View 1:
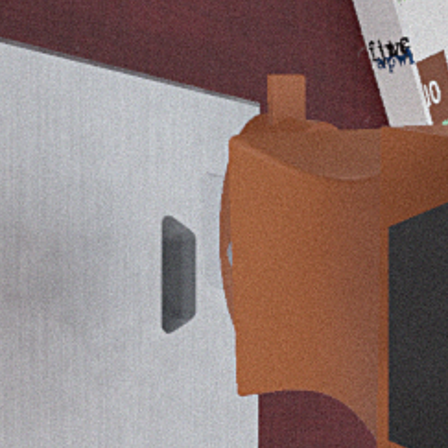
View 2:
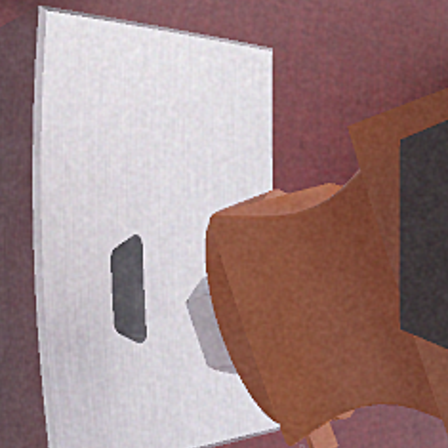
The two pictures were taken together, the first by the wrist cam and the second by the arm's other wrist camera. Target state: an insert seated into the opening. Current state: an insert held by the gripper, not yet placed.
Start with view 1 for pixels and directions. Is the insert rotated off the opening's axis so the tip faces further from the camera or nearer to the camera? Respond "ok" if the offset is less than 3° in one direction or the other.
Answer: further

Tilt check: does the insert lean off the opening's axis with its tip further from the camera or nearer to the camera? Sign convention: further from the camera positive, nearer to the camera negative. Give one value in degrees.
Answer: 5

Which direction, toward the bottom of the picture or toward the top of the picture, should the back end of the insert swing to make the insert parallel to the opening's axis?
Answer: up

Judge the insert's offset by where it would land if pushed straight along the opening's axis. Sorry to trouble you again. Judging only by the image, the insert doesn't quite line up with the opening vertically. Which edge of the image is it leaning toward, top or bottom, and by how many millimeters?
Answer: Top, 5.8 mm

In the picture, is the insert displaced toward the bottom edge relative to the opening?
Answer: No

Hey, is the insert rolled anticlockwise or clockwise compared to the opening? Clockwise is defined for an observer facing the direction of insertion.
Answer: anticlockwise

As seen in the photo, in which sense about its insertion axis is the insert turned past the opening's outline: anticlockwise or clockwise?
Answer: anticlockwise

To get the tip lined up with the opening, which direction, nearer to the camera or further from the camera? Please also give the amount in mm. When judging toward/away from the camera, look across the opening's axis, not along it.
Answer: 3.9 mm further
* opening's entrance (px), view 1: (179, 274)
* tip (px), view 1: (215, 227)
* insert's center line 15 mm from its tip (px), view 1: (295, 249)
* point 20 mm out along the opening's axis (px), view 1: (287, 273)
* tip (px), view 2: (205, 331)
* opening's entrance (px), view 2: (128, 290)
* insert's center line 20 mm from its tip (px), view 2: (312, 304)
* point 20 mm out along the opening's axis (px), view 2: (213, 293)
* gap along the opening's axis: 12.2 mm
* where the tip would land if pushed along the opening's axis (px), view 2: (155, 326)
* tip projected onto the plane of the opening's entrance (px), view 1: (150, 230)
